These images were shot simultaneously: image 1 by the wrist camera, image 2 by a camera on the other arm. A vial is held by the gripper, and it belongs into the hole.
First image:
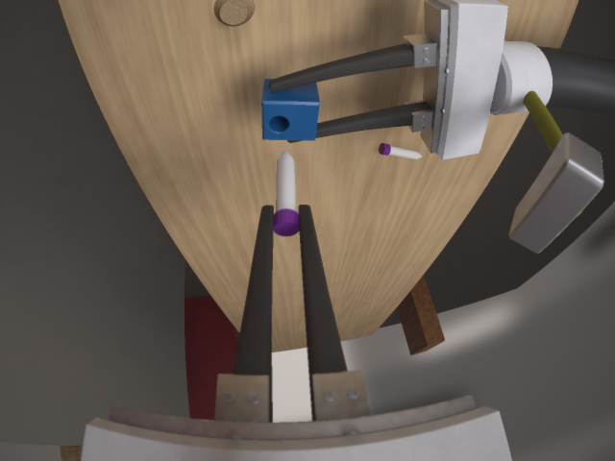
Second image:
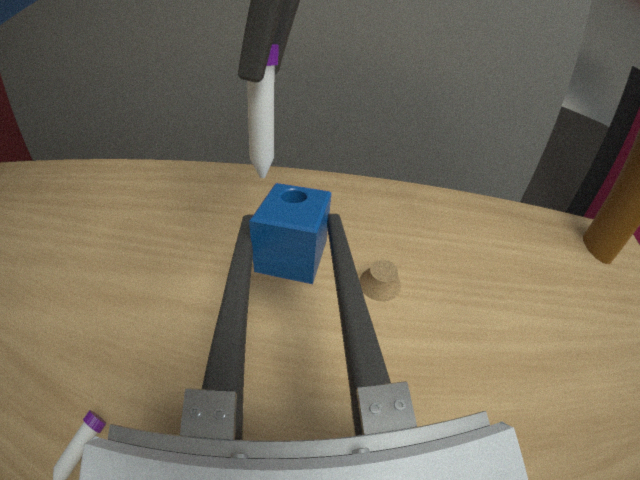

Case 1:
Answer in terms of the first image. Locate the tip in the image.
(285,152)
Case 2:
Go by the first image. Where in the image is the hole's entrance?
(279,124)
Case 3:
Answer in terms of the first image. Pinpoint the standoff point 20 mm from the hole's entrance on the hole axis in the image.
(278,143)
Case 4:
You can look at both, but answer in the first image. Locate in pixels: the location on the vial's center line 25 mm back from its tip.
(285,178)
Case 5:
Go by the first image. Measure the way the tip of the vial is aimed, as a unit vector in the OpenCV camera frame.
[-0.05, -0.82, 0.57]
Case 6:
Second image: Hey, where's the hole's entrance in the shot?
(293,195)
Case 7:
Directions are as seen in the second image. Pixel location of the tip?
(262,176)
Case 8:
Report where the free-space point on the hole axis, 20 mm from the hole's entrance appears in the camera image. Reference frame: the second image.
(294,159)
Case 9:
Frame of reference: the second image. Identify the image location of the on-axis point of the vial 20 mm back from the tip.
(261,138)
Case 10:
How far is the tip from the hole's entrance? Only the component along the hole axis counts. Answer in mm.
10.7 mm
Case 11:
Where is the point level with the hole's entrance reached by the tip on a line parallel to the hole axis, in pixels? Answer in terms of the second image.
(263,195)
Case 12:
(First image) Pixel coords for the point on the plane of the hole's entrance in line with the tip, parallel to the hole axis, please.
(285,142)
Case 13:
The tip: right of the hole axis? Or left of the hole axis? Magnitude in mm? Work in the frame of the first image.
4.5 mm right
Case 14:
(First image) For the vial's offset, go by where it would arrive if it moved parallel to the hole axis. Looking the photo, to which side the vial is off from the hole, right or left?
Right
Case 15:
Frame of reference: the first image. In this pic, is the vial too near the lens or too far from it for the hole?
Too far
